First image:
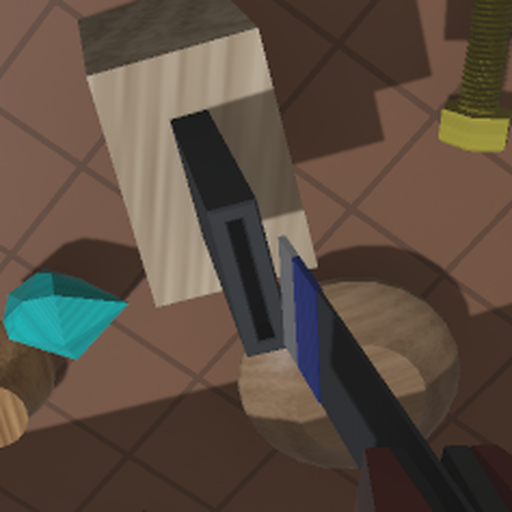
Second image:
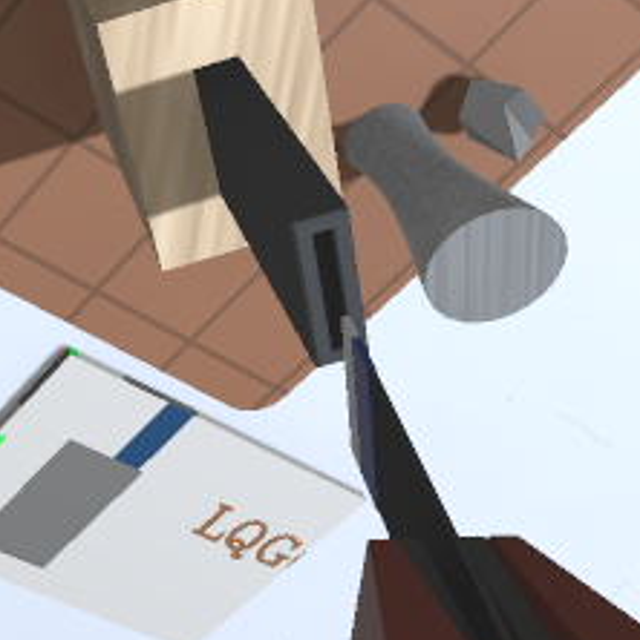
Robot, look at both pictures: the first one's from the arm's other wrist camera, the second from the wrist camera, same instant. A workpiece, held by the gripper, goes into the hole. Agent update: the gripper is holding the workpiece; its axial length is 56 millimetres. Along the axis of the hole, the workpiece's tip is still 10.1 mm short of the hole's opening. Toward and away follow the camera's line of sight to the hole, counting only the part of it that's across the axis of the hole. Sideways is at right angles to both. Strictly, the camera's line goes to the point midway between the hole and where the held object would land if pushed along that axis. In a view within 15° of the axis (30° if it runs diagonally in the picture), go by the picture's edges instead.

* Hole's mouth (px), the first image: (252, 281)
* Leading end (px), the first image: (284, 291)
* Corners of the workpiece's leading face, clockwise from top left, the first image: (277, 236), (285, 235), (291, 343), (284, 344)
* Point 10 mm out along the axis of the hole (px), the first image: (269, 321)
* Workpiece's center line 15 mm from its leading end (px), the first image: (341, 380)
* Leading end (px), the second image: (350, 384)
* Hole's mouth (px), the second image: (332, 293)
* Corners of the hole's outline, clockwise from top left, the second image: (313, 235), (332, 229), (351, 347), (332, 352)
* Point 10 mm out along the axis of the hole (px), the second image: (370, 353)
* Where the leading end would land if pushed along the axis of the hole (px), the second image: (314, 322)
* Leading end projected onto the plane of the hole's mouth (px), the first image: (265, 253)
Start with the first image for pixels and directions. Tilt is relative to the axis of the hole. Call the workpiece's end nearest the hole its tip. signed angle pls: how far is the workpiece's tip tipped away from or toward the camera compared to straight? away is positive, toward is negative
-13°
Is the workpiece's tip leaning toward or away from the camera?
It's leaning toward the camera.
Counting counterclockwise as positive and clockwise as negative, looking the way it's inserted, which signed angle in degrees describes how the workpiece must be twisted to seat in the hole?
7°
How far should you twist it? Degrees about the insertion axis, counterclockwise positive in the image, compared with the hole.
+7
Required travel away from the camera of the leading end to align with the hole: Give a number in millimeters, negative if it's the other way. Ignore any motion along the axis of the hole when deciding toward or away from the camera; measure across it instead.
3.1
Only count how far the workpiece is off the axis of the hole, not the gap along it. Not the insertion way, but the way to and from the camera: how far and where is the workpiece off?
3.1 mm too close to the camera
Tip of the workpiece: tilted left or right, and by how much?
Left by 5°
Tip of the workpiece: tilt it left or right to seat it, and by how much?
Right by 5°
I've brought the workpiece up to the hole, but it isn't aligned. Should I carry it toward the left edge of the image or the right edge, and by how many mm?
The left edge, 3.1 mm
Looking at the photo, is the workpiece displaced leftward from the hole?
No
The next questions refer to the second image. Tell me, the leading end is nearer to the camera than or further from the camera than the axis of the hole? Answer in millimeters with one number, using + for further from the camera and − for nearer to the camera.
2.7
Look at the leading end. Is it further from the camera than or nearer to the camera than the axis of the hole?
Further
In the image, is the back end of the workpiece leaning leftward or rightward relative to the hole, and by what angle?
Leftward, 3°
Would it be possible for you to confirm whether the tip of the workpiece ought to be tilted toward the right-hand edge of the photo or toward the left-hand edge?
It ought to be tilted toward the left-hand edge.
